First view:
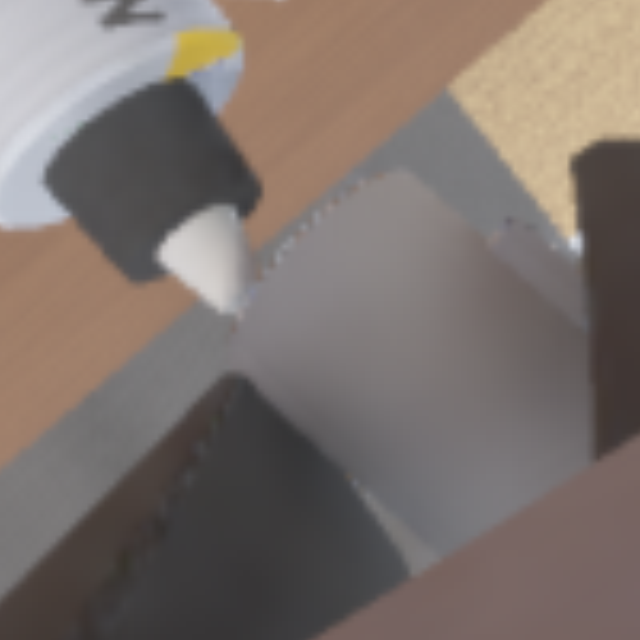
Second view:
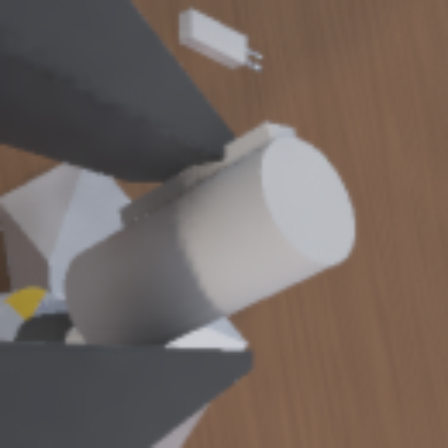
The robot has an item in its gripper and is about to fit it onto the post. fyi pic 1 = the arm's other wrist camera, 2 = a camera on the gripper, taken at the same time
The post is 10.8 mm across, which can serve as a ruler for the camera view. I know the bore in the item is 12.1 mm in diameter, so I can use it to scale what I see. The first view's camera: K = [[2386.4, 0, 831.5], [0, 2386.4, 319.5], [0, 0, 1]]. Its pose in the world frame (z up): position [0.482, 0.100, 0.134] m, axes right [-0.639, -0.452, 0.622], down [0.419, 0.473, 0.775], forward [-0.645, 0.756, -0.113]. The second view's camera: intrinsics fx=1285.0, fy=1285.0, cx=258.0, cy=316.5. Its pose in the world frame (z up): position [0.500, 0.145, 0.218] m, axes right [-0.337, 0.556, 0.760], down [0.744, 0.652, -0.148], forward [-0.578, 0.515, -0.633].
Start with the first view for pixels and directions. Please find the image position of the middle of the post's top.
(245, 297)
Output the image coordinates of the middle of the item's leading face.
(320, 269)
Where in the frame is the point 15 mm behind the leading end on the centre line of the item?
(505, 433)
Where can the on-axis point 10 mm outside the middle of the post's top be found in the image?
(345, 428)
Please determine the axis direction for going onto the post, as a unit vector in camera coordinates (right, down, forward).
[-0.62, -0.77, 0.11]
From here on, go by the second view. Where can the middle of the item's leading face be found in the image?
(110, 304)
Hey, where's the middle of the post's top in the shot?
(106, 341)
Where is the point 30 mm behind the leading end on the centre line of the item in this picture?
(275, 218)
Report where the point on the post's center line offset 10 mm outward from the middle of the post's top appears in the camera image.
(160, 330)
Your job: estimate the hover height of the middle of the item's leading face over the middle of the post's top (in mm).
1.6 mm
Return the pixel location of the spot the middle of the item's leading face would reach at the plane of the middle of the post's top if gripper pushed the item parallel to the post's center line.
(102, 306)
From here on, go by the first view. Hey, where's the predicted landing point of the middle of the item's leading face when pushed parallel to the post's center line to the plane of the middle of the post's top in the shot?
(304, 249)
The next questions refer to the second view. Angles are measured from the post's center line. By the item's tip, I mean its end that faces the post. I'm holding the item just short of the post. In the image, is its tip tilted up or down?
Down
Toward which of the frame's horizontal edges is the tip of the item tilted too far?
Toward the bottom edge
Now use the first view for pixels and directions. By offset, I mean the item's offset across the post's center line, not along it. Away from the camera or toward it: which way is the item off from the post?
toward
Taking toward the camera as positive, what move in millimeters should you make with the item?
-1.0 mm
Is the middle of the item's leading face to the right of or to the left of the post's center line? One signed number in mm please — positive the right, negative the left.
4.5
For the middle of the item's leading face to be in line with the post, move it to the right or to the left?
left
